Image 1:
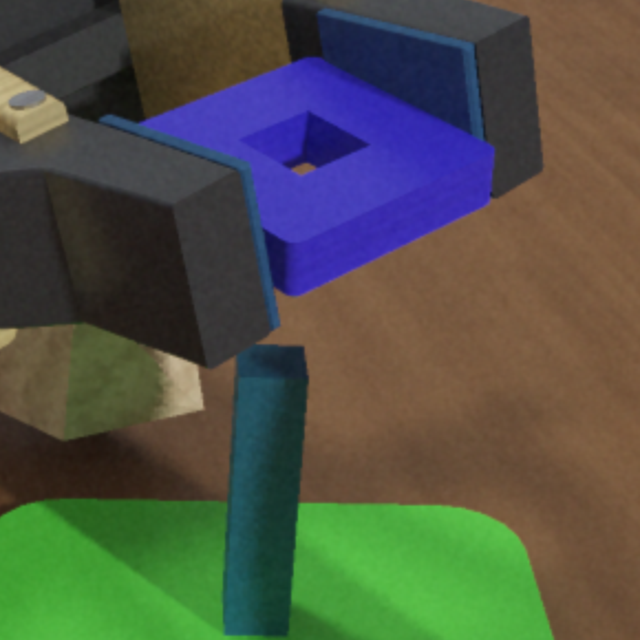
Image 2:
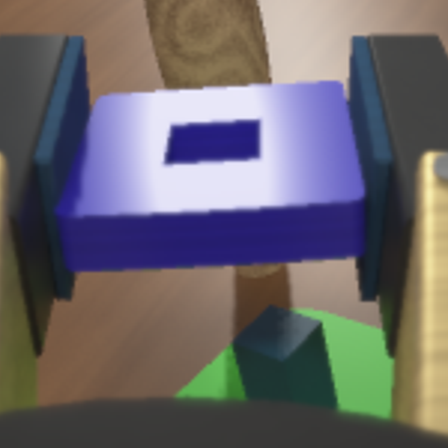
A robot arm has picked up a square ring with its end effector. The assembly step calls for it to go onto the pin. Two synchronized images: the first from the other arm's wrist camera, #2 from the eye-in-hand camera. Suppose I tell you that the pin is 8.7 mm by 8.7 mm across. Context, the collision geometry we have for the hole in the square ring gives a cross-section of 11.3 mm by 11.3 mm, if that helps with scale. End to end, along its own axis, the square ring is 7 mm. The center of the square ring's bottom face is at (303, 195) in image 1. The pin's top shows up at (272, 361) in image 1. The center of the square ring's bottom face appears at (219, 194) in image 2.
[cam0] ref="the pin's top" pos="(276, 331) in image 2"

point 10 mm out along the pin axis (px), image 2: (262, 272)

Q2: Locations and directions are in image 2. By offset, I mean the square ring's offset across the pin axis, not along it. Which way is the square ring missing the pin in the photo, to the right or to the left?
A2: It's missing it to the left.

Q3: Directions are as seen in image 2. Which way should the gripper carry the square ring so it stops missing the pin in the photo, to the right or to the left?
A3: It should carry it to the right.
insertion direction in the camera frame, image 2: [0.19, 0.90, 0.39]
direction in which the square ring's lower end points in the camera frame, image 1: [0.00, 0.80, 0.60]

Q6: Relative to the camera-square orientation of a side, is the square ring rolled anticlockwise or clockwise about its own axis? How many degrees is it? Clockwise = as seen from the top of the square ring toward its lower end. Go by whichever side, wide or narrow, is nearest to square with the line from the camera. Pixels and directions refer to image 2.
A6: 5° clockwise
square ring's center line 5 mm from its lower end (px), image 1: (304, 158)

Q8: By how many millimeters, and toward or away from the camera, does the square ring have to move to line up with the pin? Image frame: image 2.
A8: 0.7 mm toward the camera.

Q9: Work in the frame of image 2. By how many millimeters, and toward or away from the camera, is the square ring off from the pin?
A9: 0.7 mm away from the camera.
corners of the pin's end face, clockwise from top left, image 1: (236, 343), (303, 345), (308, 379), (239, 377)
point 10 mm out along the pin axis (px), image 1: (276, 290)
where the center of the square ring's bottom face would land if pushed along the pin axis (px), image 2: (253, 333)
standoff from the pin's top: 22.3 mm
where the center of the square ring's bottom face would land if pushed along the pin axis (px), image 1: (291, 355)

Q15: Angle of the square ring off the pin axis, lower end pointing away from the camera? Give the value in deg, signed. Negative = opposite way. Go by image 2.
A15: -2

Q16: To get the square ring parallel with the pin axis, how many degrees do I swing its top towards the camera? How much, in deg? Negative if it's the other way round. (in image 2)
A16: 2
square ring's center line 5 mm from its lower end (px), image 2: (215, 158)

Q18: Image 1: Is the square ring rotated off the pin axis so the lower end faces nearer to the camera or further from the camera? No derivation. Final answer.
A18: further

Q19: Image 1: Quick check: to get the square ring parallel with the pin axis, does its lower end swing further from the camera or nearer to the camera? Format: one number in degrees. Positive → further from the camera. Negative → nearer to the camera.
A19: -7
